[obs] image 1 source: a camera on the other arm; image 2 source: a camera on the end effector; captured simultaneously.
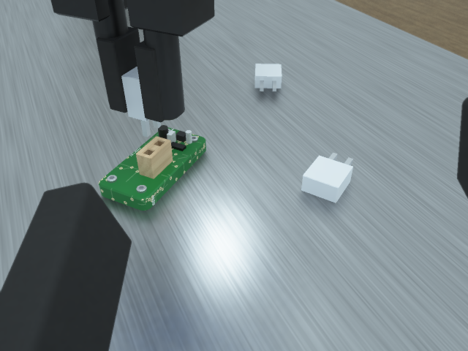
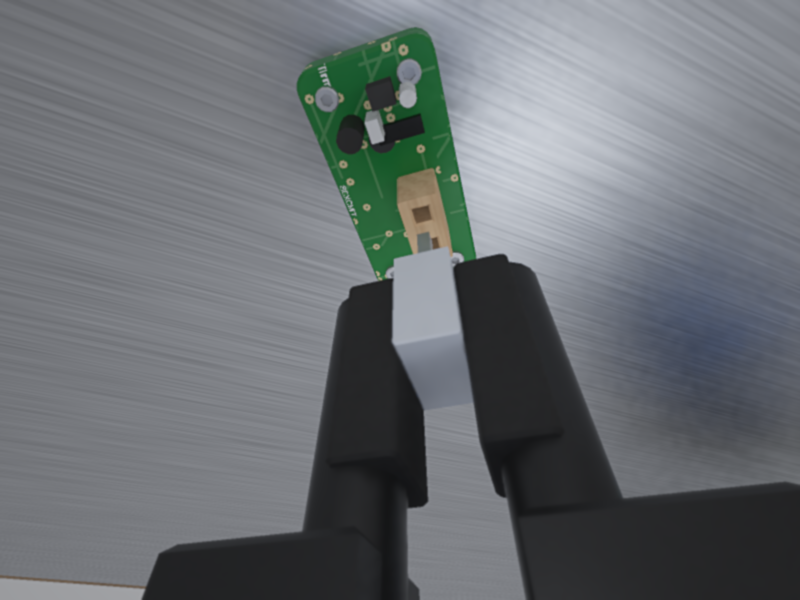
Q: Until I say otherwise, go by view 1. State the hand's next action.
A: It's lined up and straight, so guide it straight in.
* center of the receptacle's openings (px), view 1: (153, 147)
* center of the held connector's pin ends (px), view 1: (152, 130)
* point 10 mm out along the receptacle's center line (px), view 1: (151, 128)
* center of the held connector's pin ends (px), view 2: (429, 254)
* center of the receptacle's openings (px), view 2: (426, 231)
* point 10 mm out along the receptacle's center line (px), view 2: (429, 260)
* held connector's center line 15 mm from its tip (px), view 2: (434, 307)
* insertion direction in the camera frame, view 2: [-0.01, -0.68, 0.73]
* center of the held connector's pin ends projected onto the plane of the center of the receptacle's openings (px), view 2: (426, 230)
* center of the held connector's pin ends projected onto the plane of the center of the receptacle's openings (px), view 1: (154, 146)

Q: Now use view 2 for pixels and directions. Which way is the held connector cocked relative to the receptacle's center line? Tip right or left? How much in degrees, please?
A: 0.3 degrees right
